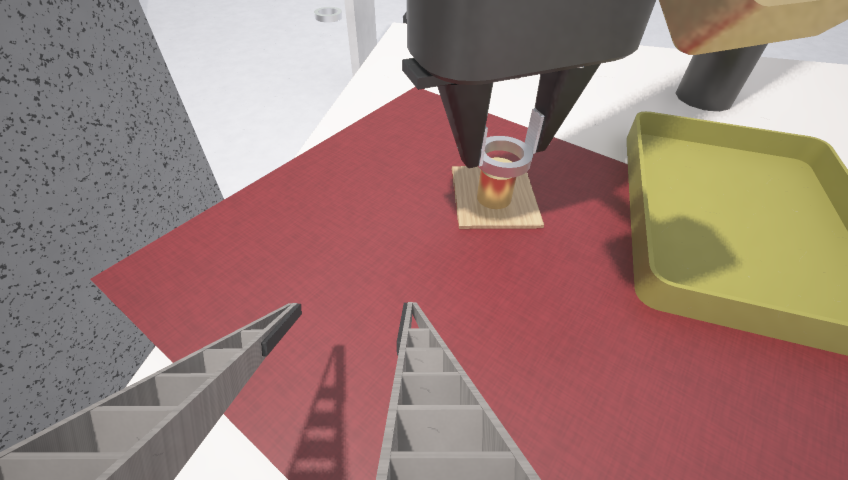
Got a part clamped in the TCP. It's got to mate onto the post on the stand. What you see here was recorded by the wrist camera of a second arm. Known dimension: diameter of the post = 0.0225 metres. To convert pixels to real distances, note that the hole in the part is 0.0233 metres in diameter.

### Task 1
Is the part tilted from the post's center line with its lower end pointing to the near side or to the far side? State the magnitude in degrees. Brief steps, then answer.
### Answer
If it were straight, the part would be seen about 55° from end-on
It's seen about 56° from end-on
Its tail end leans 56 - 55 = 1° to the far side, so its lower end points to the near side
Final answer: 1° to the near side
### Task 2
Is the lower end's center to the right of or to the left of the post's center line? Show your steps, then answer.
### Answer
Lower end at (502, 161), post at (499, 168)
Gap along the axis ≈ 6.6 mm
Pushed straight on, it lands at (500, 170)
Its miss has a component of 1.6 px right
Scale that way ≈ 1.65 px/mm
Offset = 1.6 / 1.65 = 1.0 mm
Final answer: right
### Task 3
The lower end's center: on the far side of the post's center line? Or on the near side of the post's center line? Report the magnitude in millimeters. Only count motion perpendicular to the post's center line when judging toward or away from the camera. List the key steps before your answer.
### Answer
Lower end at (502, 161), post at (499, 168)
Gap along the axis ≈ 6.6 mm
Pushed straight on, it lands at (500, 170)
Its miss has a component of 1.8 px to the near side
Scale that way ≈ 0.97 px/mm
Offset = 1.8 / 0.97 = 1.9 mm
Final answer: 1.9 mm to the near side
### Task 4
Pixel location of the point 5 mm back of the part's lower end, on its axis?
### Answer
(503, 154)
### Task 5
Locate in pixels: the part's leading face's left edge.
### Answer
(474, 156)
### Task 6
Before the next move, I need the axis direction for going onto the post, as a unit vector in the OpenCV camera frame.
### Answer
[-0.02, 0.69, 0.72]
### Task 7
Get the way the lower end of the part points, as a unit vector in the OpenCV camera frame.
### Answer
[-0.04, 0.70, 0.71]
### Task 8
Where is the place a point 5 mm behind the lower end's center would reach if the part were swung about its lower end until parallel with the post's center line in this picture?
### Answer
(503, 154)
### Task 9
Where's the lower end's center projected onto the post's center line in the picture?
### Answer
(500, 159)
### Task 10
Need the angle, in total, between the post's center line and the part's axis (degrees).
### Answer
1
